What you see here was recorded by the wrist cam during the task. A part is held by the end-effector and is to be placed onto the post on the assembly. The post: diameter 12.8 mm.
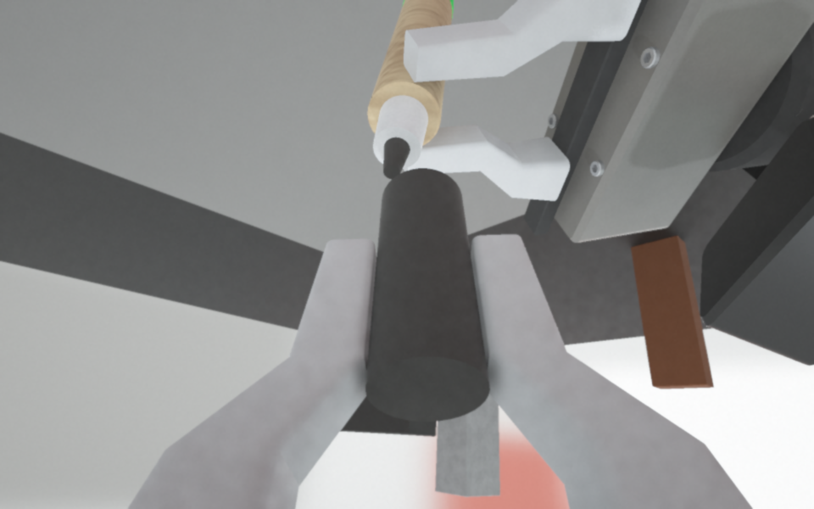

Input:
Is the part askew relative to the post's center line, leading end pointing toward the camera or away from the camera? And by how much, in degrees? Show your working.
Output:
Leading end at (421, 202)
30 mm back along its center line: (425, 307)
If it were straight, that would be at (406, 314)
The difference has a component of 8.7 px toward the camera
At about 3.49 px/mm, that's 8.7 / 3.49 = 2.5 mm
Its back end leans asin(2.5 / 30) = 5° that way, so its leading end points away from the camera
Answer: Away, 5 degrees

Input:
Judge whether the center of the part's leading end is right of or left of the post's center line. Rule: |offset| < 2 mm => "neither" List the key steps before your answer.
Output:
Leading end at (421, 202), post at (391, 172)
Gap along the axis ≈ 6.2 mm
Pushed straight on, it lands at (424, 184)
Its miss has a component of 34.2 px right
Scale that way ≈ 4.42 px/mm
Offset = 34.2 / 4.42 = 7.7 mm
Answer: Right

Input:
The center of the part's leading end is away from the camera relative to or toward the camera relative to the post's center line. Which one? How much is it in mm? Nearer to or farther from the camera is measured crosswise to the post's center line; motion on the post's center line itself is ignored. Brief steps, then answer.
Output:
Leading end at (421, 202), post at (391, 172)
Gap along the axis ≈ 6.2 mm
Pushed straight on, it lands at (424, 184)
Its miss has a component of 6.2 px away from the camera
Scale that way ≈ 3.57 px/mm
Offset = 6.2 / 3.57 = 1.7 mm
Answer: Away, 1.7 mm

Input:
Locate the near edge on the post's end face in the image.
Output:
(392, 165)

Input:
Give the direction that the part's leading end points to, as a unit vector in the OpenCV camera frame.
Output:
[0.01, -0.68, 0.73]

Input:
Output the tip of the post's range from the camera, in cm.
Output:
10.0 cm

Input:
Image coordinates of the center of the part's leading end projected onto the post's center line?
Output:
(387, 189)
